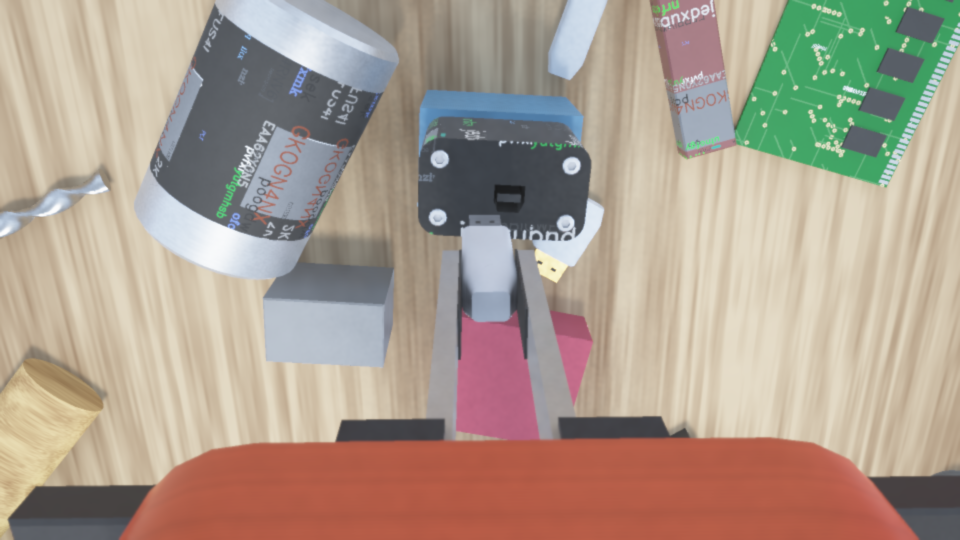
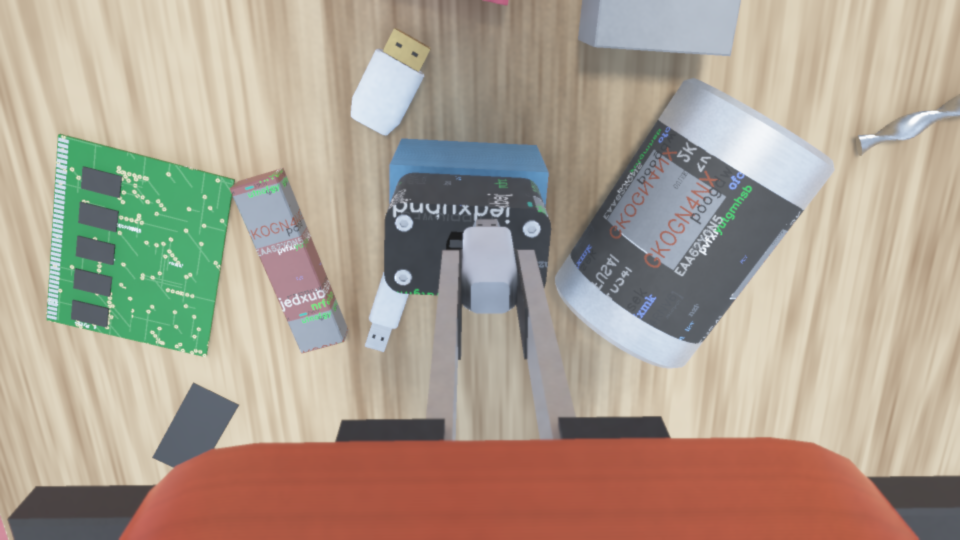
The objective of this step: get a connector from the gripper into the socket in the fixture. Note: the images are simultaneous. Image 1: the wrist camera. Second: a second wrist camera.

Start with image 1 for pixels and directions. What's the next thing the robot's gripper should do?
Tilt the connector's back end 2° towards the camera, pivoting on its tip. Turn it 3° clockwise, as seen from its back end. Move the connector 8 mm right and 5 mm towards the camera. Then guide it straight in.

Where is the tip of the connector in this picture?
[484, 227]

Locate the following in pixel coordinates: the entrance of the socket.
[509, 198]

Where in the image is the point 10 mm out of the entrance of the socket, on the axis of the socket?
[511, 209]

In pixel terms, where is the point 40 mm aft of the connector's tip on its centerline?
[489, 293]

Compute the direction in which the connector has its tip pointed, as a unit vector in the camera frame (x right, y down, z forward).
[-0.02, -0.40, 0.92]

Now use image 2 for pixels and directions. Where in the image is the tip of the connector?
[486, 232]

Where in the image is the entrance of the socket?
[461, 245]

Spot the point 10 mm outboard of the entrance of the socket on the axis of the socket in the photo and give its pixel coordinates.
[460, 257]

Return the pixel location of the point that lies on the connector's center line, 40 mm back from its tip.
[489, 286]

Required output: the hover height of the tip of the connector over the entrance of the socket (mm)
7 mm

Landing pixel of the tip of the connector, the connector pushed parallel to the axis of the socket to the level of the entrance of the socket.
[485, 224]

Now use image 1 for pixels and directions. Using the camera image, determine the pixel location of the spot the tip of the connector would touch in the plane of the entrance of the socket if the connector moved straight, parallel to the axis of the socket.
[483, 220]
